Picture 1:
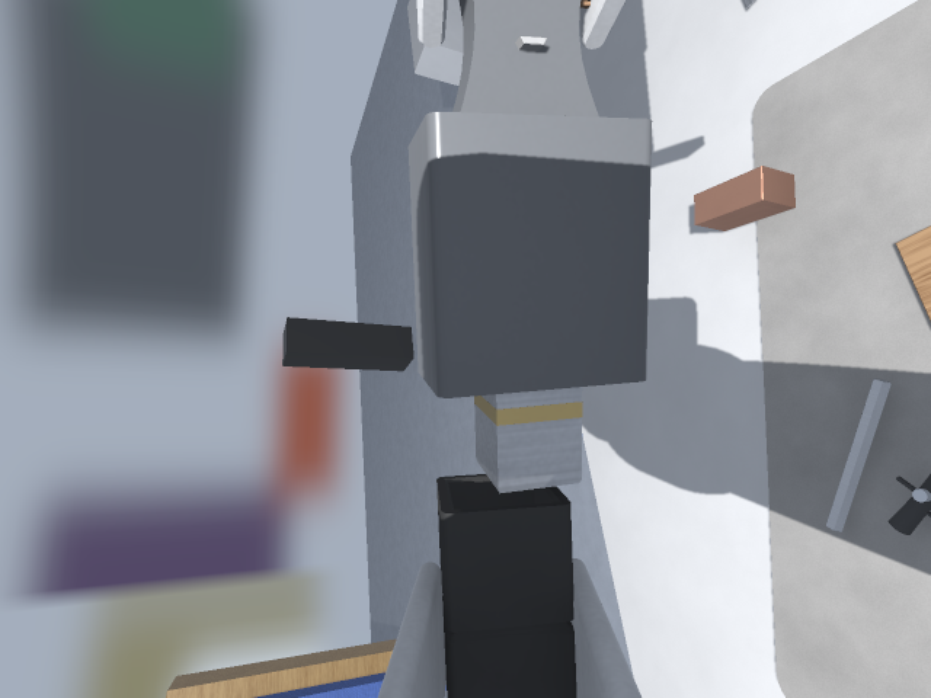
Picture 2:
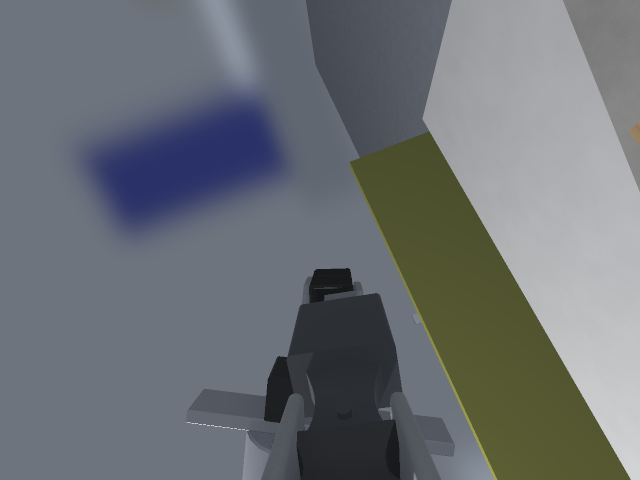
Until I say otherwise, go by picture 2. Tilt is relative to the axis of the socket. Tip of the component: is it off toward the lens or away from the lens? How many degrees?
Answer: Toward the lens, 7°
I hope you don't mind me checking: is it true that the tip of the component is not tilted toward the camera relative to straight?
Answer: No
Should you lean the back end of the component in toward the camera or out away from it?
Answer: toward
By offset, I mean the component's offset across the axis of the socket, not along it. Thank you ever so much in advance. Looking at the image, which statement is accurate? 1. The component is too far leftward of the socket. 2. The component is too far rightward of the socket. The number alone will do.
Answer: 2
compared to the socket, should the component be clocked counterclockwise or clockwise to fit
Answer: clockwise
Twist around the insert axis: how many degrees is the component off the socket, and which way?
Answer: 7°, counterclockwise
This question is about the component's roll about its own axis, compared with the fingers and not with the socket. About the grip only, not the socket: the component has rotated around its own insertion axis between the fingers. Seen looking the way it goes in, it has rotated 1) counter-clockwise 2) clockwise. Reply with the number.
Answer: 1
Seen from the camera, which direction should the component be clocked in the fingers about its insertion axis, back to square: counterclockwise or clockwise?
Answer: clockwise
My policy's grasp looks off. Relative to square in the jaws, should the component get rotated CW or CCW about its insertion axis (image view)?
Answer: CW
